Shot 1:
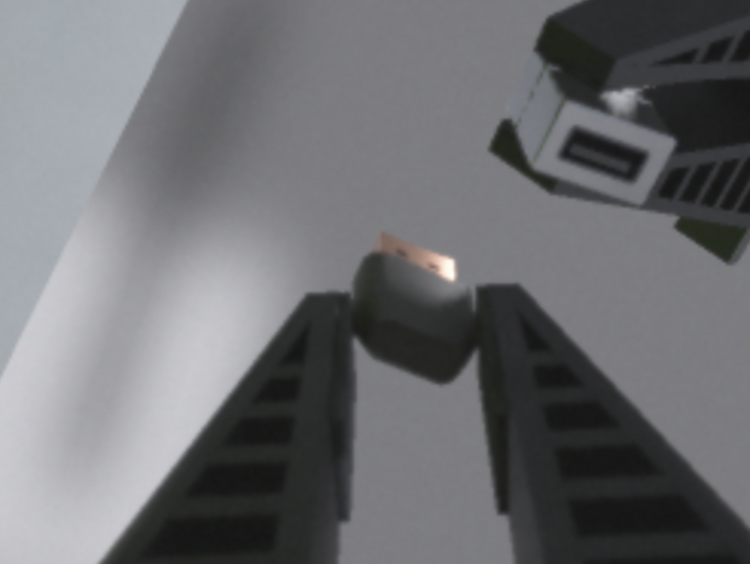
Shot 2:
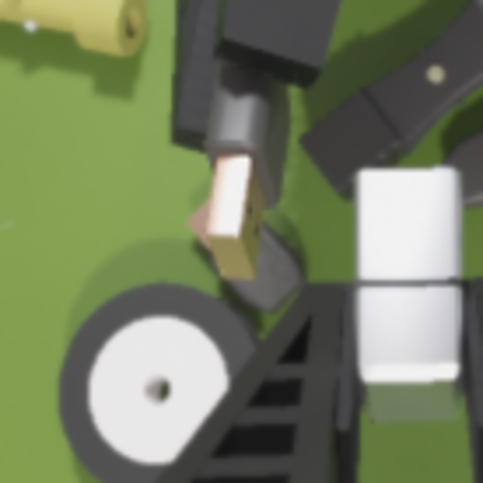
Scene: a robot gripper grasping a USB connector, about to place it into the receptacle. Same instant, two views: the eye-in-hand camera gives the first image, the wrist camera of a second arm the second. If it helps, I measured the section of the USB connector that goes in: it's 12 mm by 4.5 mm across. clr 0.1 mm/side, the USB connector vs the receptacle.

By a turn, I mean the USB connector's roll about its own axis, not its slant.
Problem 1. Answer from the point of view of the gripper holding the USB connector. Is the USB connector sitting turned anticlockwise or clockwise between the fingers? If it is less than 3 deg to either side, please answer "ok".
Clockwise
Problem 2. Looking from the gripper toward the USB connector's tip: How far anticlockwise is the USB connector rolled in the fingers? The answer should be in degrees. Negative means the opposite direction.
-27
